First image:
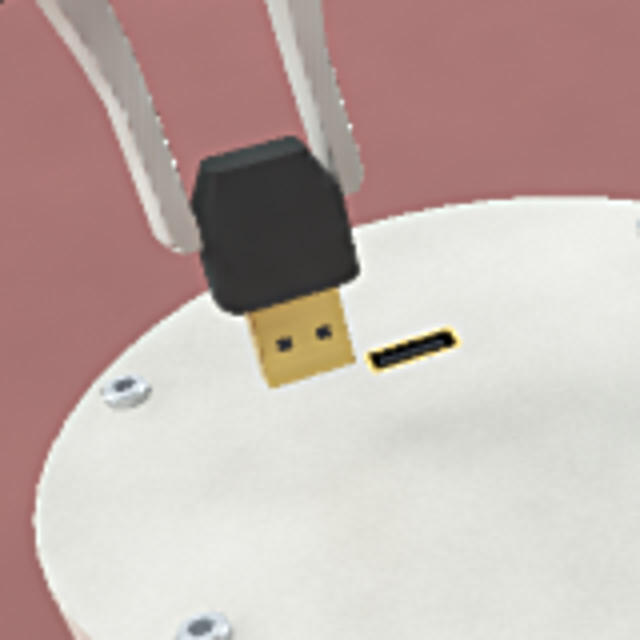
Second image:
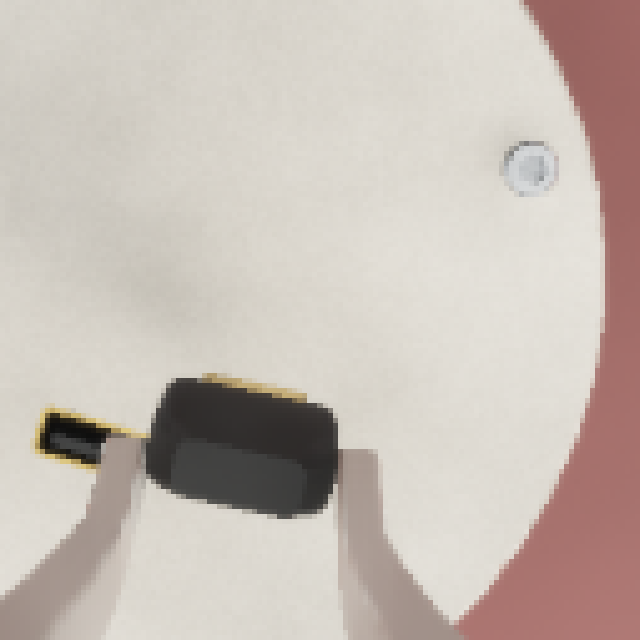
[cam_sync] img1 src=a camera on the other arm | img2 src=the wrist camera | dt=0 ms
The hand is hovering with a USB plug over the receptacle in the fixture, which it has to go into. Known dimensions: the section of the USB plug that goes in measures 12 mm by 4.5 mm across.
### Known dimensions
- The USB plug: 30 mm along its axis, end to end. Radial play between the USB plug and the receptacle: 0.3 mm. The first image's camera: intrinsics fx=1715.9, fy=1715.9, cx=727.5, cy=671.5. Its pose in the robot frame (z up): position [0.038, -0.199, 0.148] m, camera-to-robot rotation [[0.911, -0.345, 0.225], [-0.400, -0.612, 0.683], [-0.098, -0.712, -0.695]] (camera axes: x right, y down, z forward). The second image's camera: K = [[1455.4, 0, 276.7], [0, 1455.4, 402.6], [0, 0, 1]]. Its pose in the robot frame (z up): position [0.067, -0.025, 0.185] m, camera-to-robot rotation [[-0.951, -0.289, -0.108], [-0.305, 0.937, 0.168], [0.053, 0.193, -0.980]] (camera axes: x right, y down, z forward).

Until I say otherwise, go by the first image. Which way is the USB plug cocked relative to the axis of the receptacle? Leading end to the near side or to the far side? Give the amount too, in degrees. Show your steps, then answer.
If it were straight, the USB plug would be seen about 58° from end-on
It's seen about 63° from end-on
Its rear end leans 63 - 58 = 5° to the far side, so its leading end points to the near side
Answer: near side, 5 degrees

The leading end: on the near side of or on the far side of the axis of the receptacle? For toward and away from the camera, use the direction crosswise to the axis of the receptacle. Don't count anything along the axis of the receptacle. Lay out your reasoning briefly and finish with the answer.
The first image: leading end at [309, 370], receptacle at [412, 349]
The second image: leading end at [251, 400], receptacle at [92, 444]
Let g be the gap along the axis, d the offset away from the first image's camera, and s the offset to the right in the first image
s ≈ -14.4 mm
In the first image it looks 0.5 mm out along the axis: 0.85 g + 0.53 d + 0.02 s = 0.5
In the second image it looks -10.3 mm out along the axis: 0.23 g + 0.97 d - 0.09 s = -10.3
Solving: g = 9.8 mm, d = -14.3 mm
Answer: near side

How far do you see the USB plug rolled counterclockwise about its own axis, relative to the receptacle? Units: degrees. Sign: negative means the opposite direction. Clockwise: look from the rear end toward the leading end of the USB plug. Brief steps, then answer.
Across its leading end, its midline runs from [265, 384] to [351, 357]
Matched to the receptacle, that would run from [264, 382] to [352, 359]
So it's rolled about 6° counterclockwise
Answer: 6

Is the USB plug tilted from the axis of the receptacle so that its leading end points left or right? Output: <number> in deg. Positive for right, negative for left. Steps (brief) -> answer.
Leading end at [309, 370]
20 mm back along its center line: [272, 229]
If it were straight, that would be at [266, 237]
The difference has a component of 7.8 px right
At about 8.11 px/mm, that's 7.8 / 8.11 = 1.0 mm
Its rear end leans asin(1.0 / 20) = 3° that way, so its leading end points left
Answer: -3

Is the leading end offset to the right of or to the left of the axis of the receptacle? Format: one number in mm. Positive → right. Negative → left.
-14.4

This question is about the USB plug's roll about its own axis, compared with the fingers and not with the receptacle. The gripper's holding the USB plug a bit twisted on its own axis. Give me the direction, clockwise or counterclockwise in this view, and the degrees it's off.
Clockwise, 9°

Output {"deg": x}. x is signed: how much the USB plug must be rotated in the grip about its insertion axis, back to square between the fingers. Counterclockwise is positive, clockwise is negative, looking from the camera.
{"deg": 9}
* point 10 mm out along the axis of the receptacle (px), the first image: [396, 289]
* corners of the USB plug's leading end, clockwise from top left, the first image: [260, 377], [346, 350], [357, 363], [270, 391]
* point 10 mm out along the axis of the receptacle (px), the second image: [86, 464]
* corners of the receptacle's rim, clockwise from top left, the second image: [47, 410], [148, 440], [136, 478], [36, 449]
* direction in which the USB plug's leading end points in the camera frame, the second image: [0.03, -0.25, 0.97]
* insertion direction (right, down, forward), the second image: [-0.05, -0.19, 0.98]
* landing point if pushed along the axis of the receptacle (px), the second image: [248, 385]
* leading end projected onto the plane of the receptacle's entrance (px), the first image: [327, 429]
